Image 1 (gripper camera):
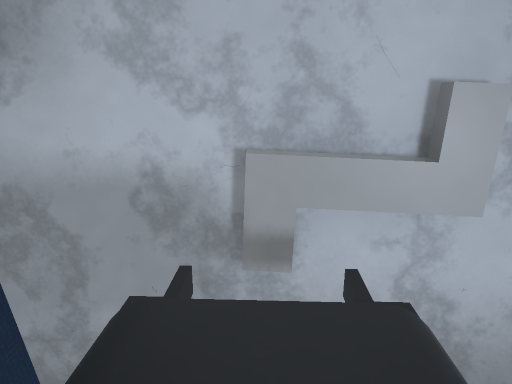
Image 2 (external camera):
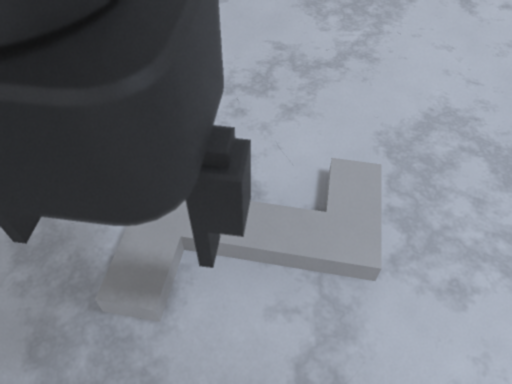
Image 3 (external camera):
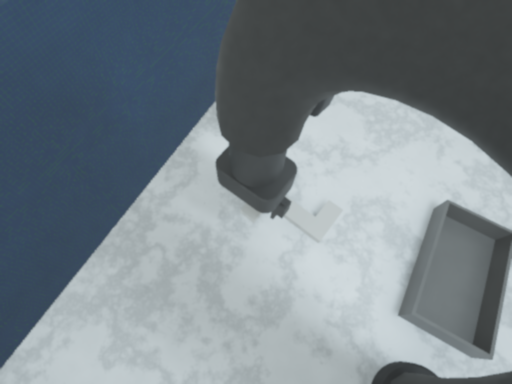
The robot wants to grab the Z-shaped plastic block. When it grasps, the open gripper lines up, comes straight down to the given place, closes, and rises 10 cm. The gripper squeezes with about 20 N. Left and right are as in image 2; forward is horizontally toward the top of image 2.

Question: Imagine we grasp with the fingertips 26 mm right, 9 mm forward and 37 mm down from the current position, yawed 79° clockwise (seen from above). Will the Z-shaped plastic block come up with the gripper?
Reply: No.
